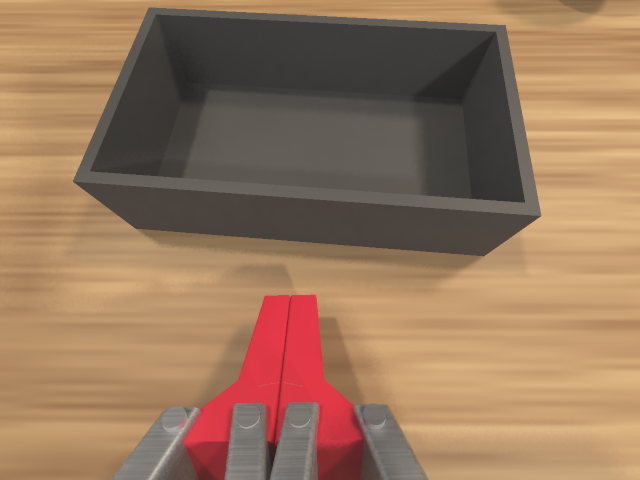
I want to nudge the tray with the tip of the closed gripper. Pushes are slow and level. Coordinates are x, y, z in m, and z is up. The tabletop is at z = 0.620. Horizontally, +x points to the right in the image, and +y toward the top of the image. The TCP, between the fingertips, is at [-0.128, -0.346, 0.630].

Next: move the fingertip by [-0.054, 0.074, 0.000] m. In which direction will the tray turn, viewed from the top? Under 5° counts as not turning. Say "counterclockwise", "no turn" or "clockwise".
clockwise

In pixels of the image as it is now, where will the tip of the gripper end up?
[168, 140]

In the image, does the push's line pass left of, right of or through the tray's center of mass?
Left of it
